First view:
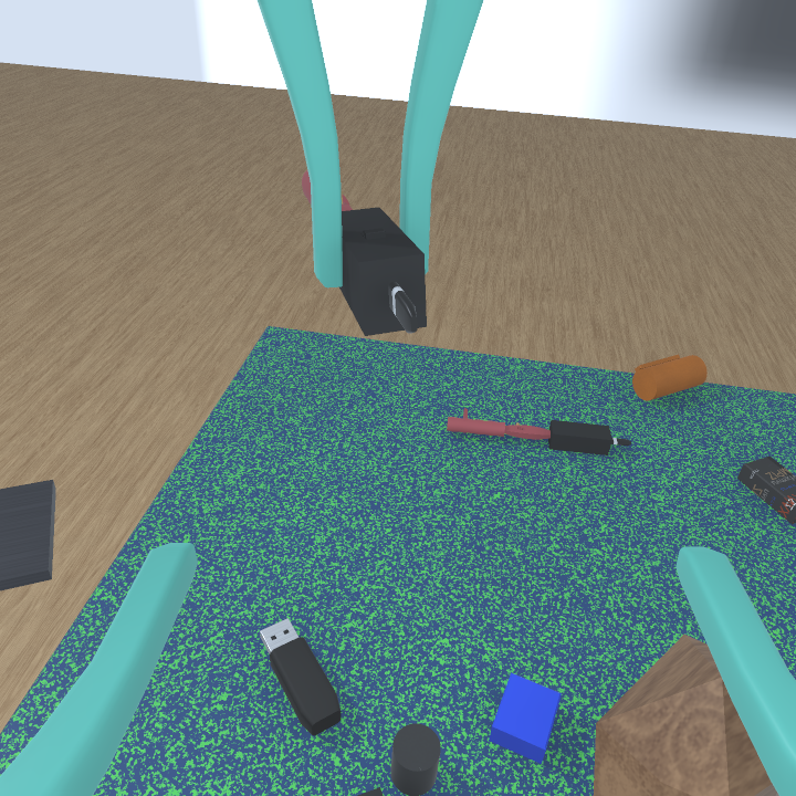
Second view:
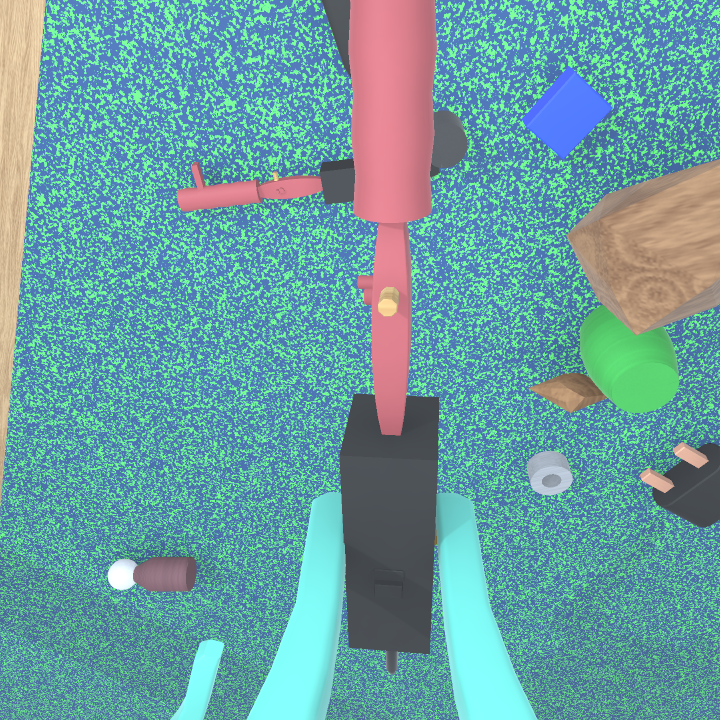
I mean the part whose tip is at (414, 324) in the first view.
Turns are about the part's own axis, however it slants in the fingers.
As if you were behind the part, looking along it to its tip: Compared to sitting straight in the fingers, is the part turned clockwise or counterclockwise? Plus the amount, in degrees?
clockwise, 4°
